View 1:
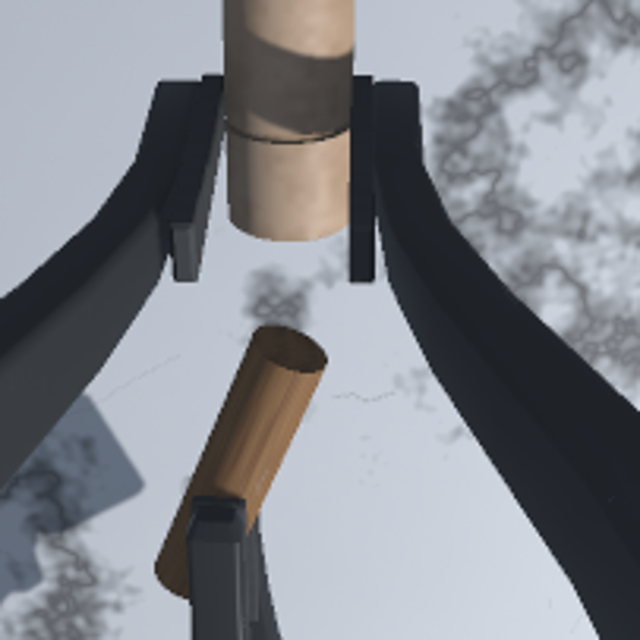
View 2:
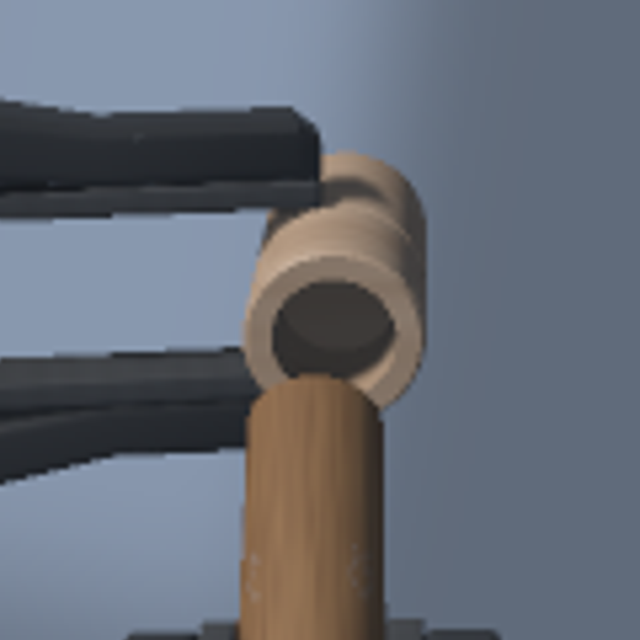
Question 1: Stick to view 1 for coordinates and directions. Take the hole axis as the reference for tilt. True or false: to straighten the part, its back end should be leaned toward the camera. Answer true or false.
true
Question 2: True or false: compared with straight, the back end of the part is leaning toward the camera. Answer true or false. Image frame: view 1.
false
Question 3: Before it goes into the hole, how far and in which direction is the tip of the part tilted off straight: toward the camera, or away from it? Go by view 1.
3° toward the camera
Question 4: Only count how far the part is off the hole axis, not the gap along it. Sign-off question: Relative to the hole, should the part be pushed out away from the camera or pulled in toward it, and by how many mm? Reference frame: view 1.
Out away from the camera, 1 mm
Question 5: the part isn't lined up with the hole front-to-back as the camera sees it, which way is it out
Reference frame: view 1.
forward, toward the camera
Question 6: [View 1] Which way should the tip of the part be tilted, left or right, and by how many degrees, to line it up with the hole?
Left, 21 degrees
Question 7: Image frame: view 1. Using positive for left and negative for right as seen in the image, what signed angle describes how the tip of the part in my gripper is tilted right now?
-21°
